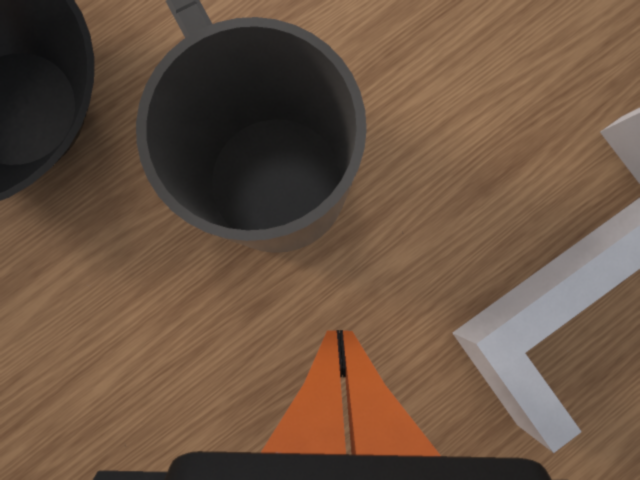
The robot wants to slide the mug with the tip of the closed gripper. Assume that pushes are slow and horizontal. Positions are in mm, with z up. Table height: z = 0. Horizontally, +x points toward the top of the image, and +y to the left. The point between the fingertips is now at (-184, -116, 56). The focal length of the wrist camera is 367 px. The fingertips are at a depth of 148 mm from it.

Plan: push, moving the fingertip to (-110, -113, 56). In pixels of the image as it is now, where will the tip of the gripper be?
(331, 155)

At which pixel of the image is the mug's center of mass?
(263, 155)

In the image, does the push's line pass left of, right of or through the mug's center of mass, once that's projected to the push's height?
Right of it

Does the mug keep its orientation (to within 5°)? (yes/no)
no

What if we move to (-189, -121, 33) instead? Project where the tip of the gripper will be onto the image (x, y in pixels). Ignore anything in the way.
(346, 337)

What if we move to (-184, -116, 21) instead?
(334, 321)

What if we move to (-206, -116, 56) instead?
(339, 391)

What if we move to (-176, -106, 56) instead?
(313, 313)

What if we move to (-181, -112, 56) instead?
(329, 327)

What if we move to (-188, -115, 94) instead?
(344, 371)

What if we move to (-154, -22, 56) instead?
(108, 260)

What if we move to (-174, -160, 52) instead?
(443, 307)
